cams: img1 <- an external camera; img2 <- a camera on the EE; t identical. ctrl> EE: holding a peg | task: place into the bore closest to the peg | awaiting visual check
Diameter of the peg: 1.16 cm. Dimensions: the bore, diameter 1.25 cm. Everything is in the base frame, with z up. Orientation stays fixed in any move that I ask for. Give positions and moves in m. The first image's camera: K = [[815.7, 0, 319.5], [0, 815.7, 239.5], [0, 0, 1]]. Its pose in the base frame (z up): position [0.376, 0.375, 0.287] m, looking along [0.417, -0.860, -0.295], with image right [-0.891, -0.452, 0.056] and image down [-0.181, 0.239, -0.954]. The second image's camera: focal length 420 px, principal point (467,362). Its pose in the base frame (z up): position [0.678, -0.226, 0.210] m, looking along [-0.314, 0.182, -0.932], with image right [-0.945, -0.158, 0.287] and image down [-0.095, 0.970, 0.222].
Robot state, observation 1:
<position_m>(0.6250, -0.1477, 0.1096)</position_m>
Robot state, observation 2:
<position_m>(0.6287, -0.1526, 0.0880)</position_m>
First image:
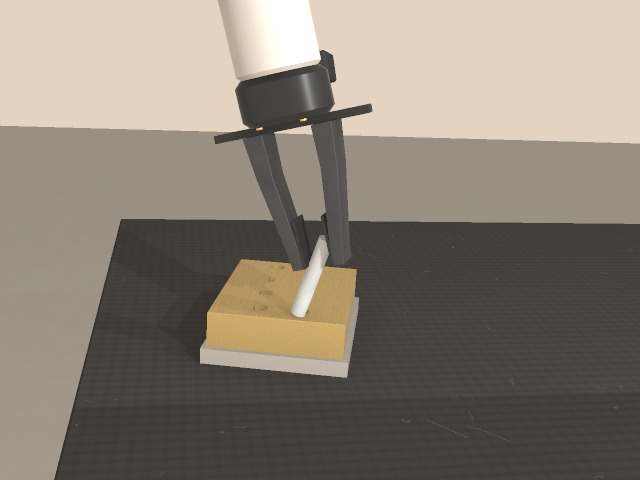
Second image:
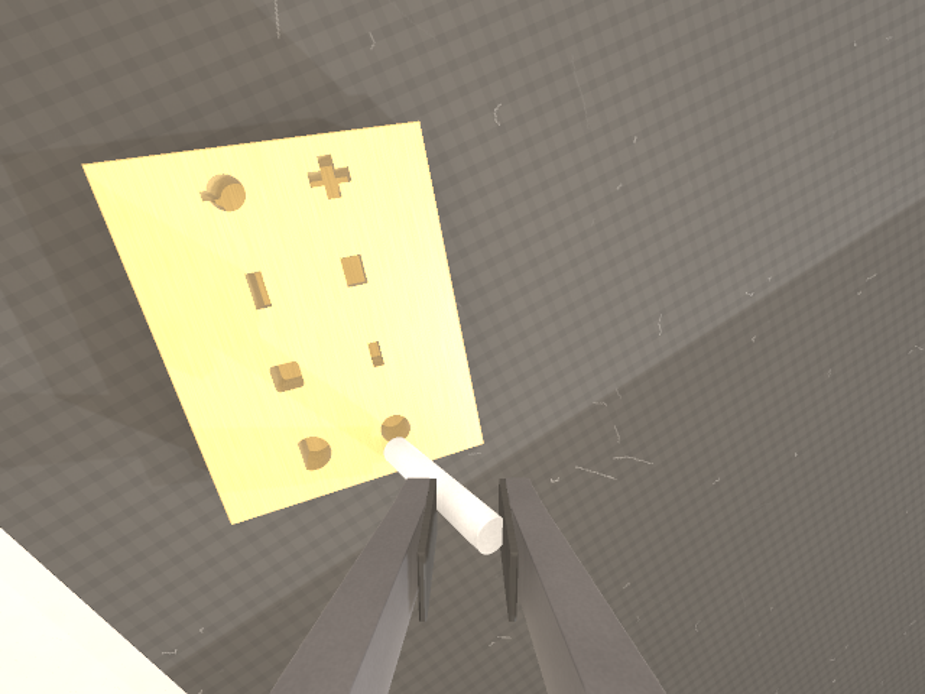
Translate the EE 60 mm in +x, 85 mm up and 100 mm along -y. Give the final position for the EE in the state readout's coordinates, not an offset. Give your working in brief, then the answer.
Now at (0.6287, -0.1526, 0.0880)
Move by (0.0600, -0.1000, 0.0850)
x: 0.6287 + 0.0600 = 0.6887
y: -0.1526 - 0.1000 = -0.2526
z: 0.0880 + 0.0850 = 0.1730
Answer: (0.6887, -0.2526, 0.1730)
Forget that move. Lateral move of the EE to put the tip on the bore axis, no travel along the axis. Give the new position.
(0.6300, -0.1615, 0.0880)
